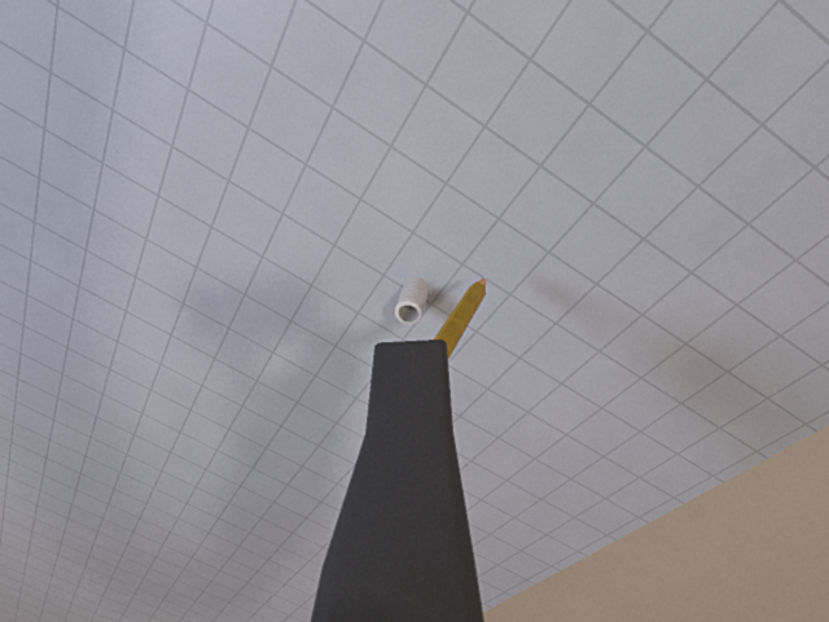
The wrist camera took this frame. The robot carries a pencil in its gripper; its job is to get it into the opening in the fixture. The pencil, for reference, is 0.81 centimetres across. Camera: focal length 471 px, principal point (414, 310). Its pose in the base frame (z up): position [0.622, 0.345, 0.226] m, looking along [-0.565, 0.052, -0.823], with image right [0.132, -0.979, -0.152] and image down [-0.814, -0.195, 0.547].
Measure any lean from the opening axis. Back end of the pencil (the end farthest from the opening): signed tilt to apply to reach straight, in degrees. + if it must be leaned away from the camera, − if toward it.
8°
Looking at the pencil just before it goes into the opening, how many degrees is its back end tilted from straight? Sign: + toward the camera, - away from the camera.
+8°
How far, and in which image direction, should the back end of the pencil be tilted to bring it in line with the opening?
12° to the right
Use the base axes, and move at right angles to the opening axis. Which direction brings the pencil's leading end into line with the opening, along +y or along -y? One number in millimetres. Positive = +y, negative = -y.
34
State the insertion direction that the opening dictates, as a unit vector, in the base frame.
[0.00, 0.00, -1.00]
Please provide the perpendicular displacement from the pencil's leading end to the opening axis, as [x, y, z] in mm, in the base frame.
[-29.6, 34.1, 0.0]
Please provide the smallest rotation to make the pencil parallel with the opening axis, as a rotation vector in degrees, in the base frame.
[12, -8, 0]
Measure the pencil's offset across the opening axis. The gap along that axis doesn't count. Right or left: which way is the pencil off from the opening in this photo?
It's off to the right.
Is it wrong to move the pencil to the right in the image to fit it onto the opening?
Yes
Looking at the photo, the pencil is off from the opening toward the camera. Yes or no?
Yes
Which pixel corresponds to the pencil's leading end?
(485, 277)
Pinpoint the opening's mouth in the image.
(408, 313)
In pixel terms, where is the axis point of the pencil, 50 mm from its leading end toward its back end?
(460, 318)
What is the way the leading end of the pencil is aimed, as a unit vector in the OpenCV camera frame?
[0.33, -0.38, 0.87]
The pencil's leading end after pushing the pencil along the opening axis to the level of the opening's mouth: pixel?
(485, 277)
